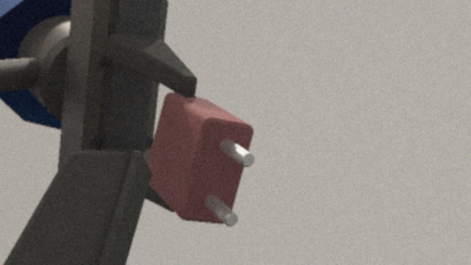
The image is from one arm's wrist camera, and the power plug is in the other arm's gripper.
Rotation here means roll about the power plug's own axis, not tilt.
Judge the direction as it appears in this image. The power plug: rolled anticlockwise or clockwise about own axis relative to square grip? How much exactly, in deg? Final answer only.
8 degrees clockwise
